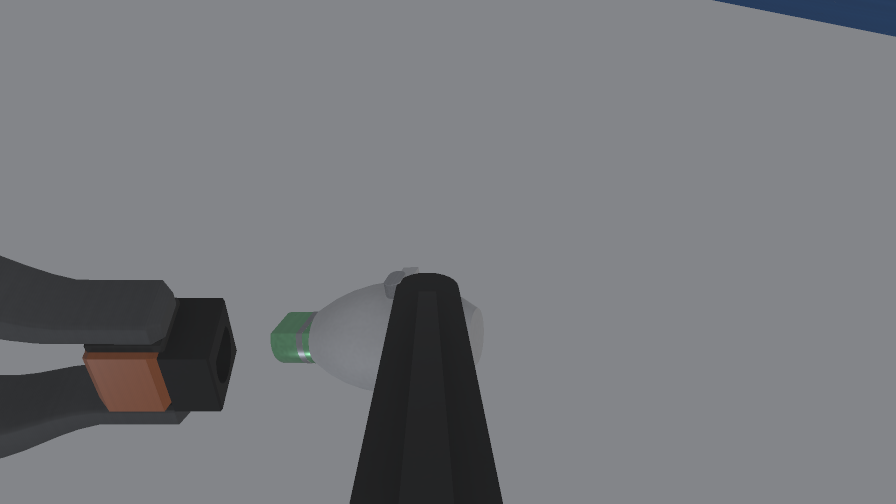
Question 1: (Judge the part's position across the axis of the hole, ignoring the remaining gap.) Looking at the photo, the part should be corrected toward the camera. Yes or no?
No
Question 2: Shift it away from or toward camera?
Away
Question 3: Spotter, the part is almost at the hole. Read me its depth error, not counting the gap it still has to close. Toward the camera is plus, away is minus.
+1.9 mm
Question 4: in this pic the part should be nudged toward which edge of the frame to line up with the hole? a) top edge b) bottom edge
b
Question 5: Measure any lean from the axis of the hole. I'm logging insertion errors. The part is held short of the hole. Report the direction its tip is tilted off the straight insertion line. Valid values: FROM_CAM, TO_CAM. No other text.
FROM_CAM
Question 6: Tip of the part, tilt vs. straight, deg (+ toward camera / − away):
-17°
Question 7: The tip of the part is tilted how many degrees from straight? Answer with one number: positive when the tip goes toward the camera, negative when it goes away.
-17°
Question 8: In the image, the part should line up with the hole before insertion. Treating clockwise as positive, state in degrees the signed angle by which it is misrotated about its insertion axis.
+18°
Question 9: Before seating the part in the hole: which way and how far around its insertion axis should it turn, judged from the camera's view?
counterclockwise 18°
